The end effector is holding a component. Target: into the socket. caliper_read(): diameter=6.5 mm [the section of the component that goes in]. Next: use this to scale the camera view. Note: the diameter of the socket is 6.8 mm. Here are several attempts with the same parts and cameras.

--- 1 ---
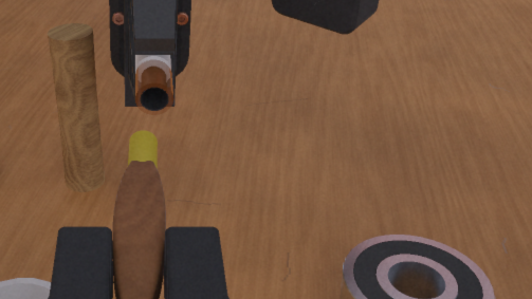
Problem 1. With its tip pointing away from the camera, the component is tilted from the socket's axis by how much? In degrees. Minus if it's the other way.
-2
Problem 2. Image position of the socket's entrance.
x=154, y=99
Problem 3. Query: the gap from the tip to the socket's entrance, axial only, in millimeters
17.4 mm

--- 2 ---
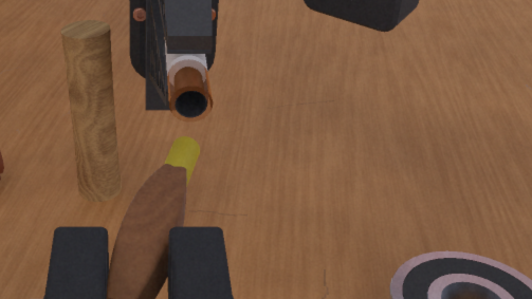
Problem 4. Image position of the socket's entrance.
x=191, y=104
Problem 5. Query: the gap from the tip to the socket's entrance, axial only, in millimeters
1.1 mm

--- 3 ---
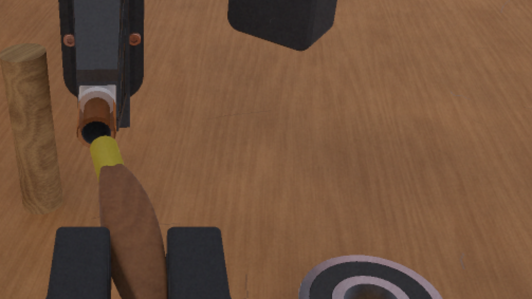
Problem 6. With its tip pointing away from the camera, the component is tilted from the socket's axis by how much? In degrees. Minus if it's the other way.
1
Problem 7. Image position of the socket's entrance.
x=96, y=133
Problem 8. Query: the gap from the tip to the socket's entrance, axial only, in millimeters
9.8 mm

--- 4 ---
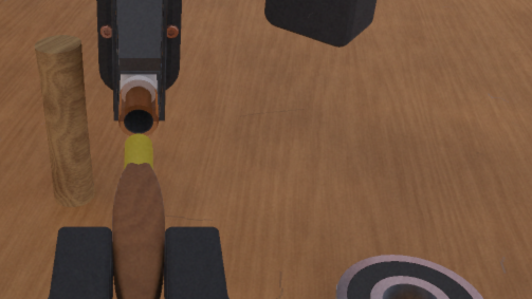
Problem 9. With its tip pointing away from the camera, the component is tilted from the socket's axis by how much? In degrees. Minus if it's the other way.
0
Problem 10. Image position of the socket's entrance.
x=138, y=121
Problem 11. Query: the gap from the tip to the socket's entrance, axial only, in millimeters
9.1 mm

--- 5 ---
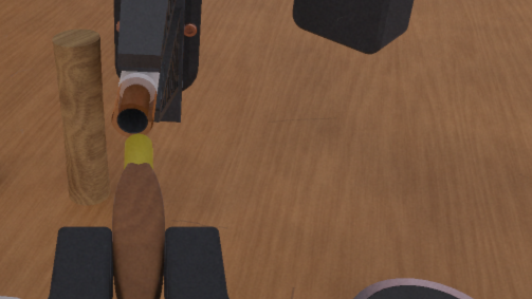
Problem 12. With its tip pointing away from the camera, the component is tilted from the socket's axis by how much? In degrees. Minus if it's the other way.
1
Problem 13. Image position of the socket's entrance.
x=132, y=121
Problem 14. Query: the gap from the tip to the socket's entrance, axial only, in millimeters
2.3 mm

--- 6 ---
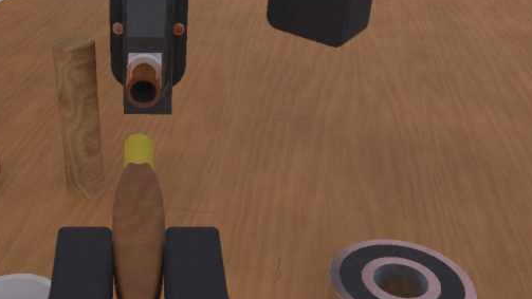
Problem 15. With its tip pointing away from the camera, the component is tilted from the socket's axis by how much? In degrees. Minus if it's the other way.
-3
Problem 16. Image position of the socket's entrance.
x=143, y=92
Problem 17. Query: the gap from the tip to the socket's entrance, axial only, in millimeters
27.9 mm

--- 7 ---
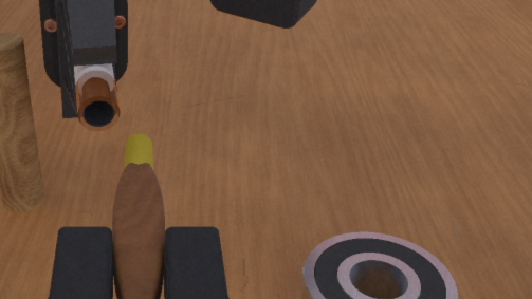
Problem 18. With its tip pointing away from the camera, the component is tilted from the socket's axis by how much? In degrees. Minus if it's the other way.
1
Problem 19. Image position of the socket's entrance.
x=98, y=114
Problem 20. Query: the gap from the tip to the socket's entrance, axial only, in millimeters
3.4 mm

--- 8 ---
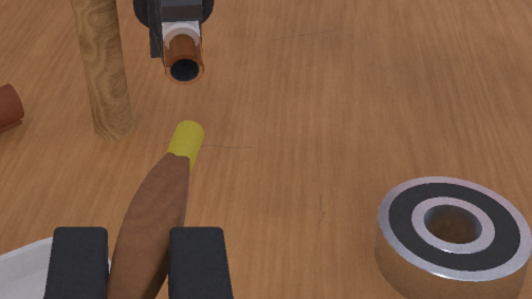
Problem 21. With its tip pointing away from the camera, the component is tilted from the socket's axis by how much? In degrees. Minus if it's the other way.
0
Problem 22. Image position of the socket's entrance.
x=184, y=70
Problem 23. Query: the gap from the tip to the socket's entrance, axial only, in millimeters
19.7 mm
